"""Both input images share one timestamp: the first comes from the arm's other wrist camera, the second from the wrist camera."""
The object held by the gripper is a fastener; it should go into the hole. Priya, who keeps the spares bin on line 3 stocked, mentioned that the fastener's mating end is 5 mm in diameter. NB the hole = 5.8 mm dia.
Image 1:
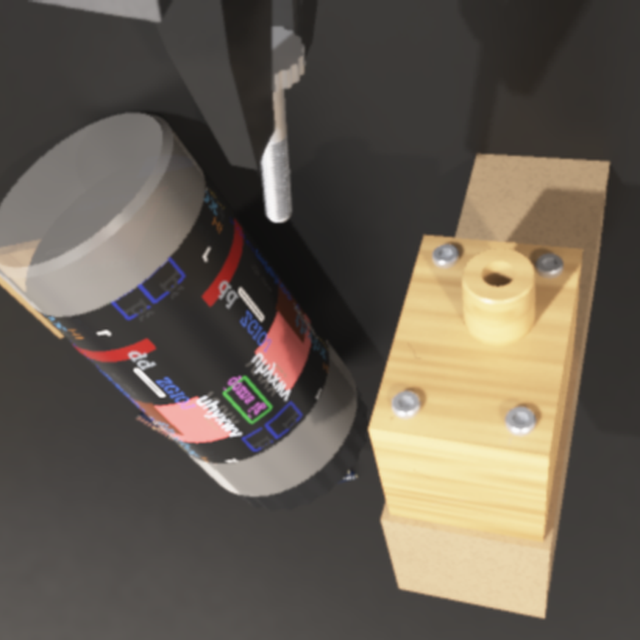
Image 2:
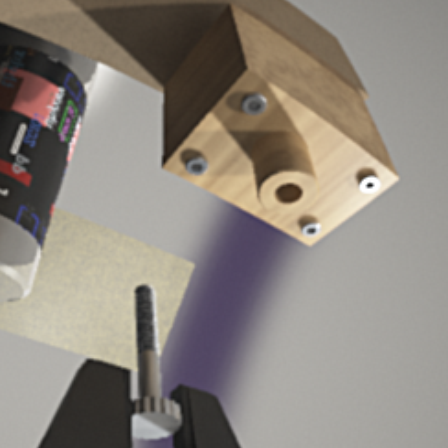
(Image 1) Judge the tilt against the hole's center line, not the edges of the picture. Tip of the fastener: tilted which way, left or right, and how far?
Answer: 9° to the left
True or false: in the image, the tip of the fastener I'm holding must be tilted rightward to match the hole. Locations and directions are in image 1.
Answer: True
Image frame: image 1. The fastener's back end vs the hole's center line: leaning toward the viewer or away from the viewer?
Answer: toward
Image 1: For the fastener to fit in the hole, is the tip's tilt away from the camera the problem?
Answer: Yes
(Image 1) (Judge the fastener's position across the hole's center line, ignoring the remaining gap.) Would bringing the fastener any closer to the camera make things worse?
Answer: No
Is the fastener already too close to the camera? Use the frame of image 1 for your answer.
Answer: No
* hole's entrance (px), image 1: [498, 273]
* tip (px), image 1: [279, 212]
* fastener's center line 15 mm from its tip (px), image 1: [274, 154]
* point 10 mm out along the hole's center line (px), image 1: [497, 234]
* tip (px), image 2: [144, 290]
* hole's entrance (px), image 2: [288, 193]
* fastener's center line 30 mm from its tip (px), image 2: [149, 396]
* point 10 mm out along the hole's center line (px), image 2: [296, 230]
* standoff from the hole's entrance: 2.2 mm
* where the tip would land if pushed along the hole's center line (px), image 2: [144, 283]
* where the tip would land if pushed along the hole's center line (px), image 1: [281, 220]
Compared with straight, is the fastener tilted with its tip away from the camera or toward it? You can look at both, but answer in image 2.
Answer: It's tilted with its tip away from the camera.
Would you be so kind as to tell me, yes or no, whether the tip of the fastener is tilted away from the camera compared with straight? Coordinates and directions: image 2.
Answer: Yes
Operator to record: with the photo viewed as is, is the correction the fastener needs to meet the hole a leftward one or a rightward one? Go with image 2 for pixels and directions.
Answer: Rightward
